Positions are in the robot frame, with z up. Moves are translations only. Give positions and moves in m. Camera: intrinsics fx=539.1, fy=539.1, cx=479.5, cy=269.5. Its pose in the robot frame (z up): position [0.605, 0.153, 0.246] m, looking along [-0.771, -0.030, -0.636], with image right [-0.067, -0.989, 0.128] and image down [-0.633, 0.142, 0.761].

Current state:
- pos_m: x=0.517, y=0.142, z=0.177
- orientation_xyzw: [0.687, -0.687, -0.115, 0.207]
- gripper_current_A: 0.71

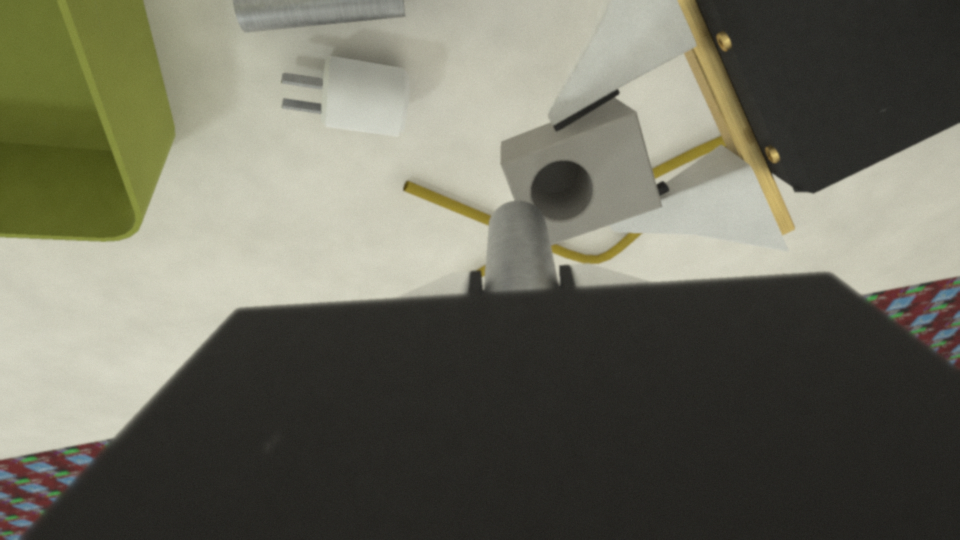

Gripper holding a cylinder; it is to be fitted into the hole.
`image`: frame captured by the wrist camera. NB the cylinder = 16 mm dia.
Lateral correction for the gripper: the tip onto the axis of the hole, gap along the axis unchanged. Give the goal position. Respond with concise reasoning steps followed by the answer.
Now at x=0.517, y=0.142, z=0.177
Move by x=0.005, y=-0.014, z=-0.001
x: 0.517 + 0.005 = 0.522
y: 0.142 - 0.014 = 0.128
z: 0.177 - 0.001 = 0.176
So: x=0.522, y=0.128, z=0.176
